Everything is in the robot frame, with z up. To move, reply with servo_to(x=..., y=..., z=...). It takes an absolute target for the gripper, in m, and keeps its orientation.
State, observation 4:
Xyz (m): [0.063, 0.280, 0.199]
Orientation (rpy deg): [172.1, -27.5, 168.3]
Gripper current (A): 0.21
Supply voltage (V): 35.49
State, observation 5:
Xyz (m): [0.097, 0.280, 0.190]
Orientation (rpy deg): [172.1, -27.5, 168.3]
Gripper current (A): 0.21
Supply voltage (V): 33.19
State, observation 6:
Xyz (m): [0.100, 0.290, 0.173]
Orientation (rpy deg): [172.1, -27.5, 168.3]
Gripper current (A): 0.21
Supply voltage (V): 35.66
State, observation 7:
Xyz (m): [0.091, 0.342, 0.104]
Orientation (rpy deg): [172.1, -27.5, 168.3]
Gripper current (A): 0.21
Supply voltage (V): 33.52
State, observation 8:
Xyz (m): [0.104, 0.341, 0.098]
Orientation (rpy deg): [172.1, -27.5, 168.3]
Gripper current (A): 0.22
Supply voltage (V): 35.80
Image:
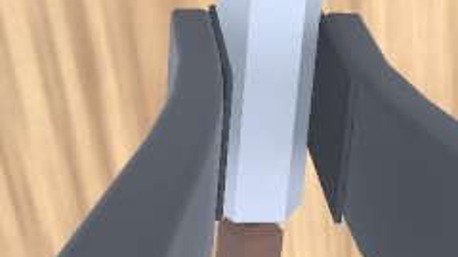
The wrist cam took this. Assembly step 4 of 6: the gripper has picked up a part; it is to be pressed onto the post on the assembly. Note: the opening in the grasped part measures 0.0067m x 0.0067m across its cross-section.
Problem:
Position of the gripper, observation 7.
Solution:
[0.091, 0.342, 0.104]
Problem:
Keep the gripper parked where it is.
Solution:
servo_to(x=0.104, y=0.341, z=0.098)
